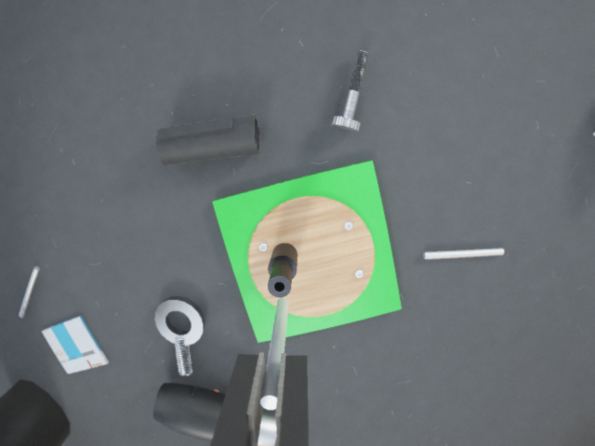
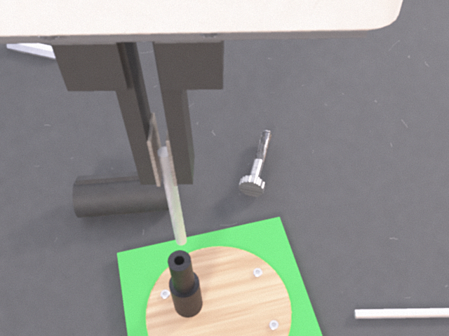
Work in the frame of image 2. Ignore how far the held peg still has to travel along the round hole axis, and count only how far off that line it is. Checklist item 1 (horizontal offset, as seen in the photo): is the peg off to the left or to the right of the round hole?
Right
